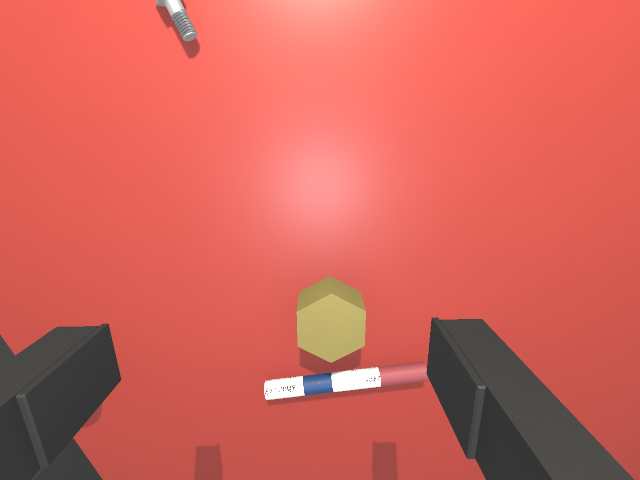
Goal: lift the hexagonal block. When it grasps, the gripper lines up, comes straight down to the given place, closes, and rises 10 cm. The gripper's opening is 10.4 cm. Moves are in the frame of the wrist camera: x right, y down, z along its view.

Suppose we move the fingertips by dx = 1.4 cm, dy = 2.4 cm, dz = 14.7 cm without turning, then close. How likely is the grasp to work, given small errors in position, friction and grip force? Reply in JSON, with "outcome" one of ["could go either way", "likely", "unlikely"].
{"outcome": "likely"}

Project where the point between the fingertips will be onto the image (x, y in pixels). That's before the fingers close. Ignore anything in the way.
(317, 316)

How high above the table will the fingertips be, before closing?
1.7 cm

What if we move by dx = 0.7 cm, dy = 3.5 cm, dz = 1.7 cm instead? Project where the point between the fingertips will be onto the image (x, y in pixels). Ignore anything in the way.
(297, 424)

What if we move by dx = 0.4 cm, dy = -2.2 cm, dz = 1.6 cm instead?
(289, 276)

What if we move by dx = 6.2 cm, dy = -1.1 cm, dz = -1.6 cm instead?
(481, 330)
